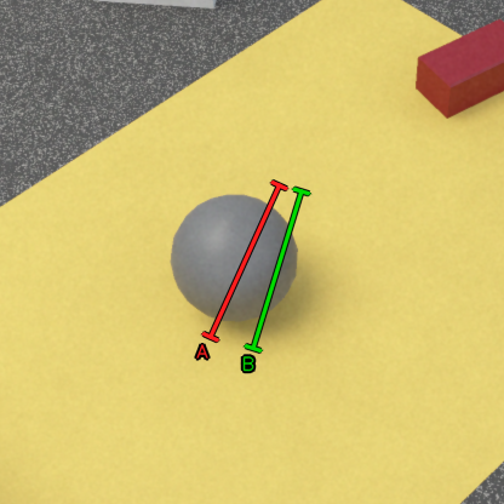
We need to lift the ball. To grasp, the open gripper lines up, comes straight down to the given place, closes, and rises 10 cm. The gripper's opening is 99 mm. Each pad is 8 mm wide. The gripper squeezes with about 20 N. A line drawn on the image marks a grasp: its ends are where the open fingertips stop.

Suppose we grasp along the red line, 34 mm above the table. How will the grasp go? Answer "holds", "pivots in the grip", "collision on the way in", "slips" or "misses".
holds
